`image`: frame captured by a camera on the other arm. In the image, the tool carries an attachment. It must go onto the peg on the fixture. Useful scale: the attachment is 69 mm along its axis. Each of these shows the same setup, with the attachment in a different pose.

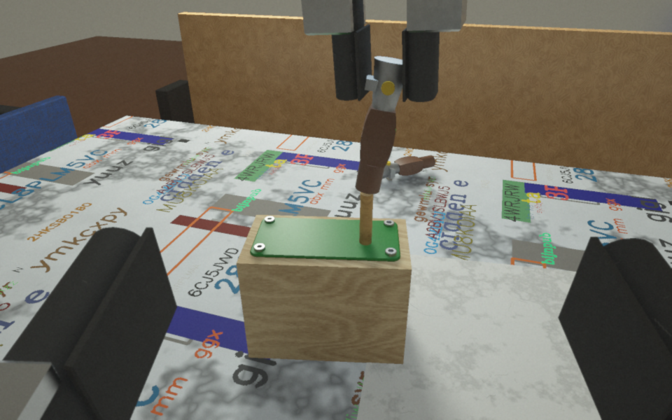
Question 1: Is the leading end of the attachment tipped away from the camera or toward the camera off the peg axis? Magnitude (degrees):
toward, 4.3°
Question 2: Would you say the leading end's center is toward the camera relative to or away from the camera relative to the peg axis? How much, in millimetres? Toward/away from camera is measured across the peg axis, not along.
toward, 0.2 mm
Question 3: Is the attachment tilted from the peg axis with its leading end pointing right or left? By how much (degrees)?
left, 8.7°
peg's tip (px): (366, 193)
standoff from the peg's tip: 2.5 mm

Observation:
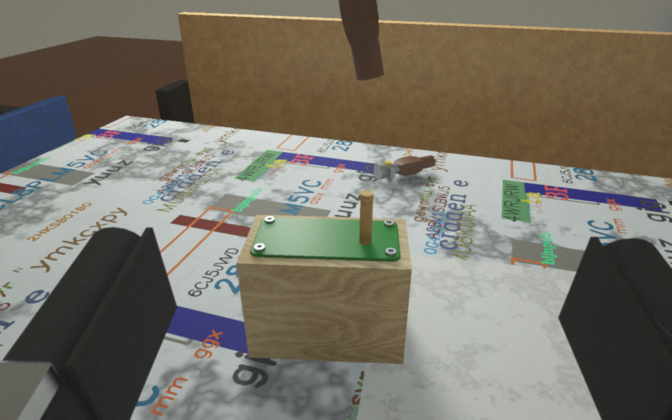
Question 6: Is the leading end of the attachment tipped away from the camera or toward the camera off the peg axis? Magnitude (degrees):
toward, 5.9°
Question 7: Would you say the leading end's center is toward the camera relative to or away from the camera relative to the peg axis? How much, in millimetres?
away, 0.2 mm
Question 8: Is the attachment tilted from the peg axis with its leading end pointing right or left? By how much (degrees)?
right, 11.5°
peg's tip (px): (366, 193)
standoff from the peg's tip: 63.5 mm
